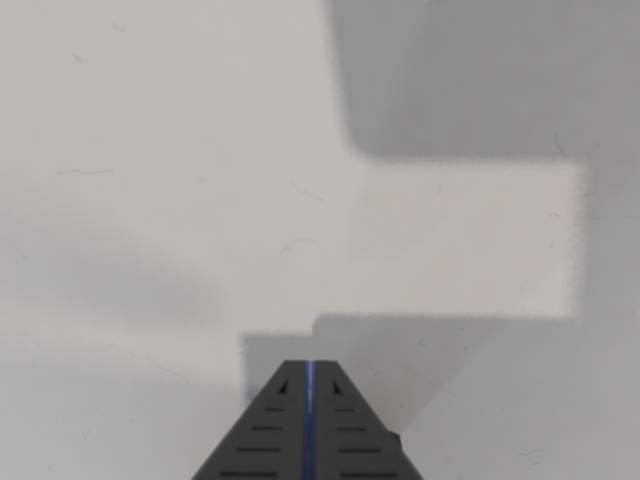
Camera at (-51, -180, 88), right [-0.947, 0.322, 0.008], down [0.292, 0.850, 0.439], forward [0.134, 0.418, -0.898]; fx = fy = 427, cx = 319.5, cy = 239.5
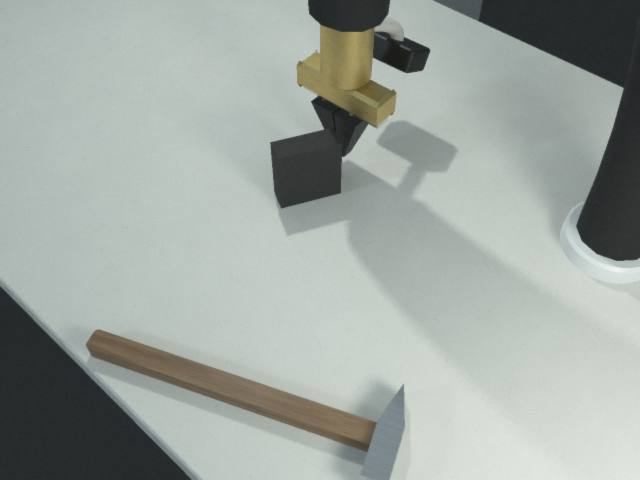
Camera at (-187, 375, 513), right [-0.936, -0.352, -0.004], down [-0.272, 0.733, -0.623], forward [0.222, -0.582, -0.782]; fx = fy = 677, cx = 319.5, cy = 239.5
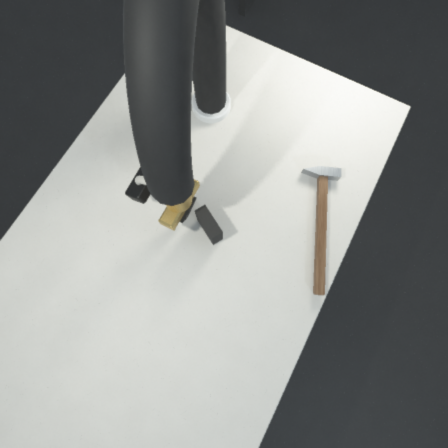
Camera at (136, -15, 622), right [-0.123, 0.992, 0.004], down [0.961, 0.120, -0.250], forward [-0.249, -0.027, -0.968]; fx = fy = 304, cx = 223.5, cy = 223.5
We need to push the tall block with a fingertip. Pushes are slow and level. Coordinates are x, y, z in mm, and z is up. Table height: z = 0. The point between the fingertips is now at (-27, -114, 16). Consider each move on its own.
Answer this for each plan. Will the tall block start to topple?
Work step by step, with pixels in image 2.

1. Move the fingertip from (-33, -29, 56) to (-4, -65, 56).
Center of mass: (306, 168)
Path: (320, 181) to (304, 149)
The push is 56 mm up, and the edge of the base is 12 mm past the center of mass.
Tipping takes table friction over about 0.2, and most tables have more.
Answer: Yes

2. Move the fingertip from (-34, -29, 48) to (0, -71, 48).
Center of mass: (306, 168)
Path: (320, 188) to (303, 150)
The push is 48 mm up, and the edge of the base is 12 mm past the center of mass.
Tipping takes table friction over about 0.2, and most tables have more.
Answer: Yes

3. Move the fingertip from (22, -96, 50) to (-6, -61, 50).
Center of mass: (306, 168)
Path: (291, 127) to (305, 157)
The push is 50 mm up, and the edge of the base is 12 mm past the center of mass.
Tipping takes table friction over about 0.2, and most tables have more.
Answer: Yes
